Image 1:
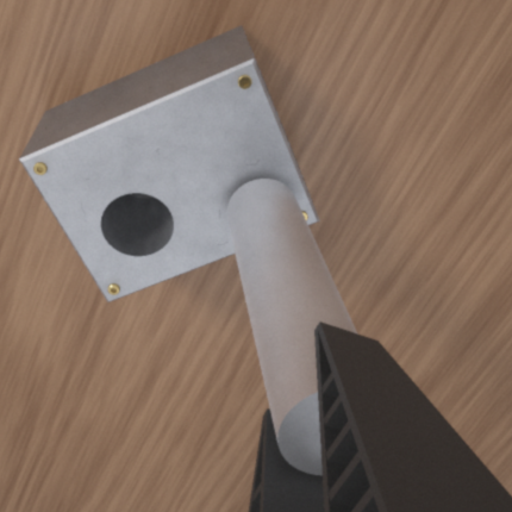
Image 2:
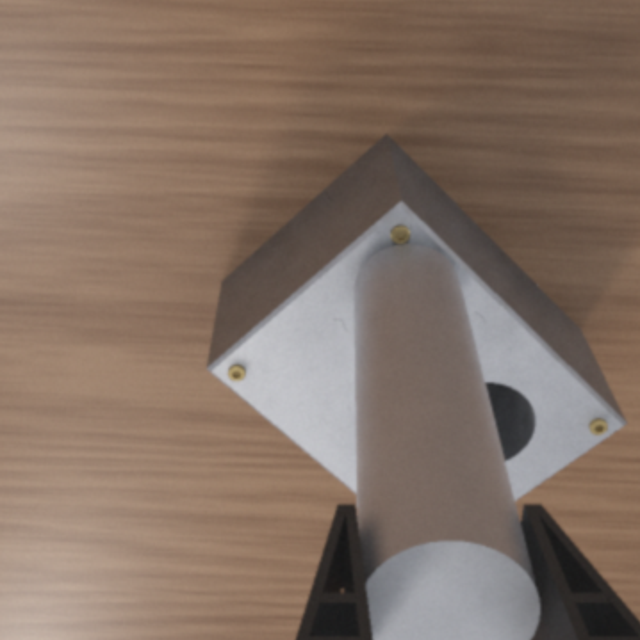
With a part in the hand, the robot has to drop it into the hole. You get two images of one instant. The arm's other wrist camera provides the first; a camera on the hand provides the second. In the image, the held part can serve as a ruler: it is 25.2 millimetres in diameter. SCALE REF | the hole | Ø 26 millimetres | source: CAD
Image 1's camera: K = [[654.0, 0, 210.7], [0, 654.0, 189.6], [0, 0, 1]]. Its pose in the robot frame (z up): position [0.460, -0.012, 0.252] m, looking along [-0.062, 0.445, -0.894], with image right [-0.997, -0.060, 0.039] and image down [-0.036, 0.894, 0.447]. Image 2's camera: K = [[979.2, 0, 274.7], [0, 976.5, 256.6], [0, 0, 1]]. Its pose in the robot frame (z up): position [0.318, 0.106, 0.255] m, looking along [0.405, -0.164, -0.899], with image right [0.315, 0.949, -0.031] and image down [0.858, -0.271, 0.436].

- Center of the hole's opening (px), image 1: [137, 225]
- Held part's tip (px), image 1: [262, 211]
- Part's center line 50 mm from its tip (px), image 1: [289, 291]
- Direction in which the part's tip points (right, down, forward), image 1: [-0.08, -0.43, 0.90]
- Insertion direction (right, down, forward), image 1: [-0.04, -0.45, 0.89]
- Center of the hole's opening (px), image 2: [483, 425]
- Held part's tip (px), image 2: [406, 292]
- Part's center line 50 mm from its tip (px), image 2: [422, 408]
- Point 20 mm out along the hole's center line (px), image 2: [497, 475]
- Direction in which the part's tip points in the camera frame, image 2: [0.07, -0.41, 0.91]
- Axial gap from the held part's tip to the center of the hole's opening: 1.9 mm
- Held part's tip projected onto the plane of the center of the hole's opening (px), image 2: [406, 289]
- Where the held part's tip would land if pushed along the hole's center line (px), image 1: [261, 208]
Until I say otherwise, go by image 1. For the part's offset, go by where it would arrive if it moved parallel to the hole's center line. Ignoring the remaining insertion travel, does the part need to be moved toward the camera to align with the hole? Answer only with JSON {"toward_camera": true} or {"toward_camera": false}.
{"toward_camera": false}
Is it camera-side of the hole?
Yes.
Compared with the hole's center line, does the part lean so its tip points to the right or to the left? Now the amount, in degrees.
Left, 3°
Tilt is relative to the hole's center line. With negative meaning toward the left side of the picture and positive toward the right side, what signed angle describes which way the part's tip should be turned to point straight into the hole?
+3°
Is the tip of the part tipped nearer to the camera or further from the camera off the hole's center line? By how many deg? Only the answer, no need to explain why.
Further, 1°
